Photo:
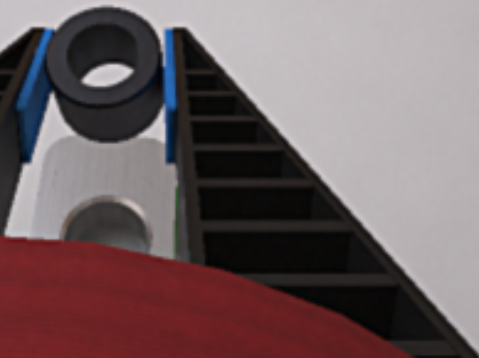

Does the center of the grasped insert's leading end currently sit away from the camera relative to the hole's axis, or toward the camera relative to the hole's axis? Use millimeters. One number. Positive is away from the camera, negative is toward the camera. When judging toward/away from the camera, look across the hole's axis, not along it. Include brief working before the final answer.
Leading end at (111, 93), hole at (106, 236)
Gap along the axis ≈ 85.8 mm
Pushed straight in, it lands at (123, 255)
Its miss has a component of 21.0 px toward the camera
Scale that way ≈ 2.88 px/mm
Offset = 21.0 / 2.88 = 7.3 mm
Answer: -7.3
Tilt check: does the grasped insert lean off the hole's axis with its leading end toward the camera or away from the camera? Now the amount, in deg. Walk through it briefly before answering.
Leading end at (111, 93)
10 mm back along its center line: (106, 72)
If it were straight, that would be at (109, 65)
The difference has a component of 5.8 px toward the camera
At about 3.53 px/mm, that's 5.8 / 3.53 = 1.6 mm
Its rear end leans asin(1.6 / 10) = 9° that way, so its leading end points away from the camera
Answer: Away, 9°
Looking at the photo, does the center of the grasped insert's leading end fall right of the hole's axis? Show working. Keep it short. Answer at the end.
Leading end at (111, 93), hole at (106, 236)
Gap along the axis ≈ 85.8 mm
Pushed straight in, it lands at (123, 255)
Its miss has a component of 15.8 px right
Scale that way ≈ 3.1 px/mm
Offset = 15.8 / 3.1 = 5.1 mm
Answer: Yes
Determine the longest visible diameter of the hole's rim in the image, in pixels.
84 px
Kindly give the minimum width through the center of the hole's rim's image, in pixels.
77 px
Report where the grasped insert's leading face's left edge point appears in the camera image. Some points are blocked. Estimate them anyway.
(57, 100)
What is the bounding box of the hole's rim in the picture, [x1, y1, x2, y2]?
[64, 199, 147, 276]
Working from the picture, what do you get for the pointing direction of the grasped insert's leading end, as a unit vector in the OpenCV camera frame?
[0.05, 0.51, 0.86]
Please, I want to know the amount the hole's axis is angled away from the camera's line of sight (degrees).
26°
